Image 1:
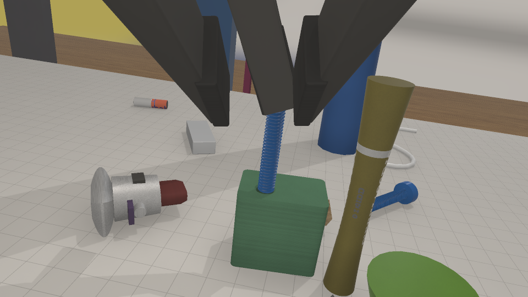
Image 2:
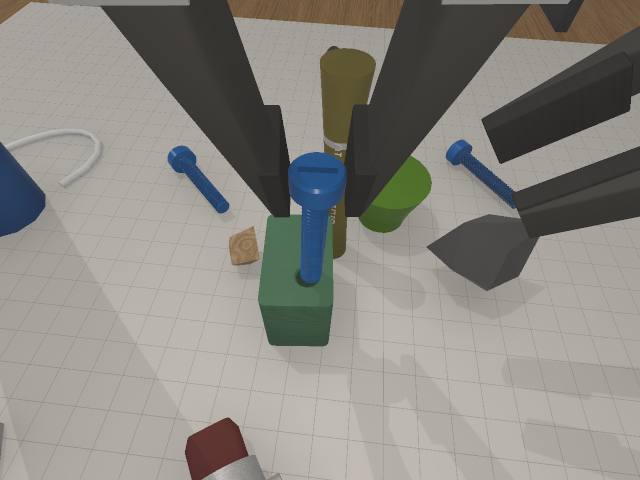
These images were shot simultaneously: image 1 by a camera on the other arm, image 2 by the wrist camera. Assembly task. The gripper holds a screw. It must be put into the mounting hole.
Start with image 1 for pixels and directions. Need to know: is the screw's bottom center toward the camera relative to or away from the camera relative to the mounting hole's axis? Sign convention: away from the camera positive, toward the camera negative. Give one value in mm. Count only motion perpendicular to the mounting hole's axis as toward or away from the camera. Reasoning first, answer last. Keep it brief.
Image 1: bottom at (265, 189), mounting hole at (265, 188)
Image 2: bottom at (311, 274), mounting hole at (307, 276)
Let g be the gap along the axis, d the offset away from image 1's camera, and s the offset to the right in image 1
s ≈ 0.6 mm
In image 1 it looks -0.2 mm out along the axis: 0.87 g + 0.5 d = -0.2
In image 2 it looks 2.1 mm across the axis (right is positive): -1.0 d + 0.03 s = 2.1
Solving: g = 1.0 mm, d = -2.1 mm
So: -2.1

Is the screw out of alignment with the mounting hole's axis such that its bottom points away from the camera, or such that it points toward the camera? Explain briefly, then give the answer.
Bottom at (265, 189)
50 mm back along its center line: (274, 122)
If it were straight, that would be at (274, 121)
The difference has a component of 0.8 px toward the camera
At about 0.51 px/mm, that's 0.8 / 0.51 = 1.6 mm
Its upper end leans asin(1.6 / 50) = 2° that way, so its bottom points away from the camera
So: Away
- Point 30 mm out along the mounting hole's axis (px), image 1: (270, 149)
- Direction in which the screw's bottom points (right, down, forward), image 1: [-0.11, 0.90, 0.43]
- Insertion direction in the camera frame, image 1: [-0.11, 0.91, 0.40]
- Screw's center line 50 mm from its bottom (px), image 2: (314, 216)
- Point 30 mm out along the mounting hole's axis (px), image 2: (307, 245)
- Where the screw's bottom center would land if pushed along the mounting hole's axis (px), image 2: (311, 275)
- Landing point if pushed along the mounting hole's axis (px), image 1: (265, 190)
